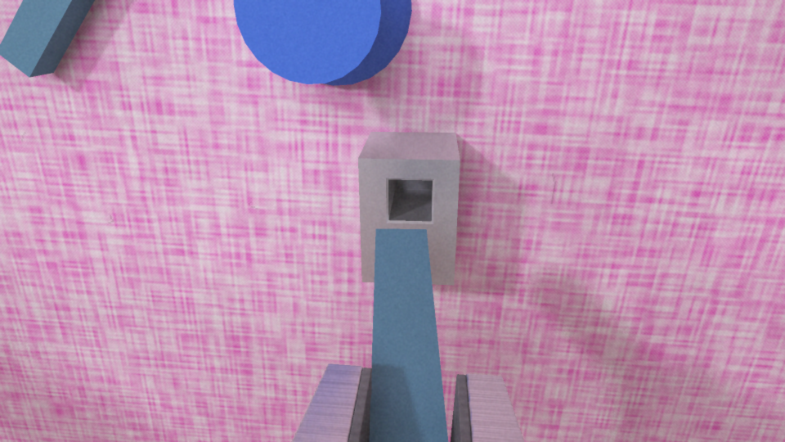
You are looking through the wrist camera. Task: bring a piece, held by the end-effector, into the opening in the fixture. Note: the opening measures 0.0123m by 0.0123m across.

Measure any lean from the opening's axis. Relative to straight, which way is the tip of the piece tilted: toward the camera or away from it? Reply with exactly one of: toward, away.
toward

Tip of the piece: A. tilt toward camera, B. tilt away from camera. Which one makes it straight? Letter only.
B

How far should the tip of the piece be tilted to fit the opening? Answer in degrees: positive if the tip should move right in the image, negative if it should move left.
+6°

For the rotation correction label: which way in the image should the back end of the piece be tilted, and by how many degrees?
Left, 6°

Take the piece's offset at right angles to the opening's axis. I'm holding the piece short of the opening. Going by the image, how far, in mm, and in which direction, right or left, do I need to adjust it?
0.9 mm, right

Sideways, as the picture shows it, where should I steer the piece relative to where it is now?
Further right
